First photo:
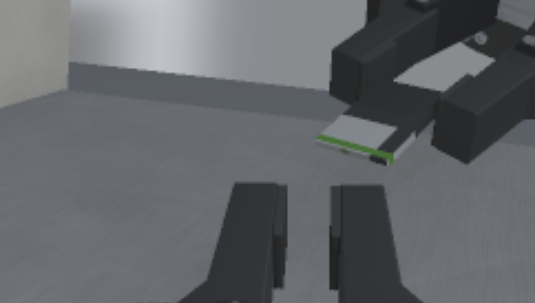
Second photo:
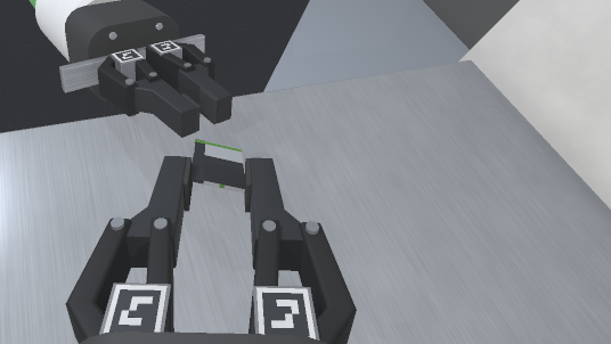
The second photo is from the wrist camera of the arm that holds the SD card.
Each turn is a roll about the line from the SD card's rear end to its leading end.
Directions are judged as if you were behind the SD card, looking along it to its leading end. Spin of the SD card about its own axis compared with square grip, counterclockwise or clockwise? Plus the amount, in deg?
14° clockwise
